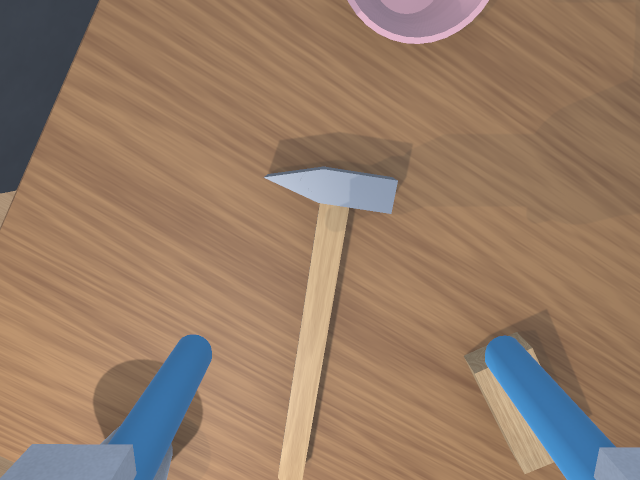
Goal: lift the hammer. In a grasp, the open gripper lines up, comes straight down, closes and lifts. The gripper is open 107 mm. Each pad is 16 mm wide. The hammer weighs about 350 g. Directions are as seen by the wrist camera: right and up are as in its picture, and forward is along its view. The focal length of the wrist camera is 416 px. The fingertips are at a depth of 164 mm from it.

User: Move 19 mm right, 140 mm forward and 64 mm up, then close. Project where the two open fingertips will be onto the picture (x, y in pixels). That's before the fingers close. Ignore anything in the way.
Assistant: [288, 213] and [435, 213]

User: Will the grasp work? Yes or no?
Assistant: Yes

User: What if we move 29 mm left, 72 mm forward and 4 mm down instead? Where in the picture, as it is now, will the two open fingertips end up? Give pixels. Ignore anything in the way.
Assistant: [194, 324] and [383, 325]

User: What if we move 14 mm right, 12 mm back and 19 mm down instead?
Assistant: [242, 412] and [536, 414]

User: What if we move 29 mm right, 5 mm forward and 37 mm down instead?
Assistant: [286, 438] and [550, 439]

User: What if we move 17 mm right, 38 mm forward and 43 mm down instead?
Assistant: [267, 419] and [488, 420]

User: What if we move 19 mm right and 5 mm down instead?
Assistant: [259, 365] and [531, 366]

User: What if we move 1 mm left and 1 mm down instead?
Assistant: [209, 355] and [481, 356]

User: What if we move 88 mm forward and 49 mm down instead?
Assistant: [249, 394] and [426, 395]

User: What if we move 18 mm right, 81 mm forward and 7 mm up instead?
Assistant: [278, 303] and [460, 304]
